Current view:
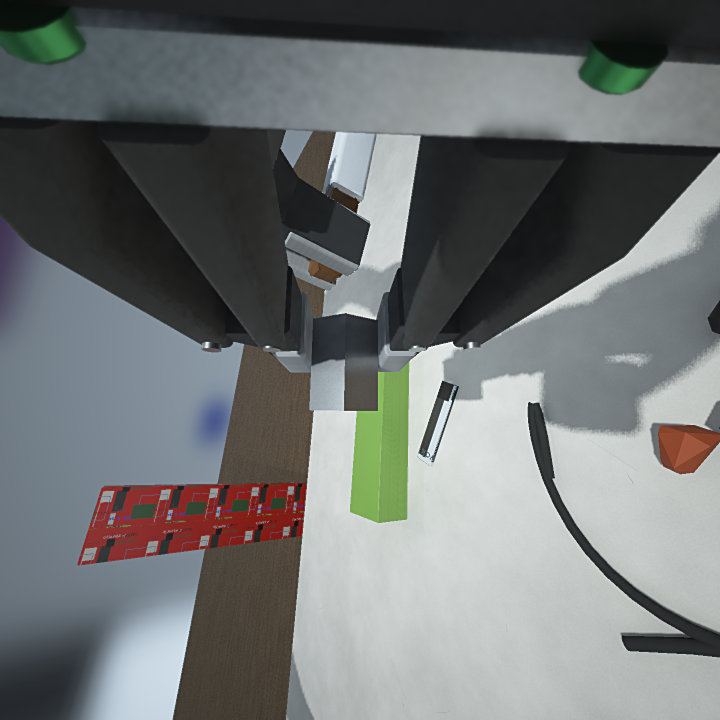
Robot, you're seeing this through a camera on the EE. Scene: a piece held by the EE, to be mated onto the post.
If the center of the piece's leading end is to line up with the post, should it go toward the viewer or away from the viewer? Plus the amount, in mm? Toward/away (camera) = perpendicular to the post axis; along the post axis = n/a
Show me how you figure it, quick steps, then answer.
Leading end at (345, 324), post at (324, 276)
Gap along the axis ≈ 19.8 mm
Pushed straight on, it lands at (355, 278)
Its miss has a component of 5.2 px toward the viewer
Scale that way ≈ 0.97 px/mm
Offset = 5.2 / 0.97 = 5.4 mm
So: 5.4 mm away
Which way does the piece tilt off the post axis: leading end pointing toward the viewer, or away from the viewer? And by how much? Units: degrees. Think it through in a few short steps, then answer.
If it were straight, the piece would be seen about 75° from end-on
It's seen about 73° from end-on
Its tail end leans 75 - 73 = 2° toward the viewer, so its leading end points away from the viewer
So: 2 deg away
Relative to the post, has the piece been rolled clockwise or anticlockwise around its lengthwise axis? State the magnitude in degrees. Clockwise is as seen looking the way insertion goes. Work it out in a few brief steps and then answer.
Across its leading end, its midline runs from (315, 323) to (376, 324)
Matched to the post, that would run from (316, 319) to (372, 328)
So it's rolled about 25° anticlockwise
So: 25 deg anticlockwise
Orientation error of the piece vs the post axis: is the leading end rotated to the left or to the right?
left
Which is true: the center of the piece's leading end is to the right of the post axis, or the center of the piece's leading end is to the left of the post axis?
right
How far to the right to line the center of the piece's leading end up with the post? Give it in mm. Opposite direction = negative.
-12.6
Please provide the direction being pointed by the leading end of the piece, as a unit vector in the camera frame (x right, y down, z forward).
[0.01, -0.98, 0.17]
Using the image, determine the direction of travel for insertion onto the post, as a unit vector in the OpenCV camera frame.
[0.18, -0.97, 0.15]
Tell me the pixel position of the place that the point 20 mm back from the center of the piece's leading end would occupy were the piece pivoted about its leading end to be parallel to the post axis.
(336, 372)
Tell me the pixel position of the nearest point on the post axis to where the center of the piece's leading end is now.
(315, 320)
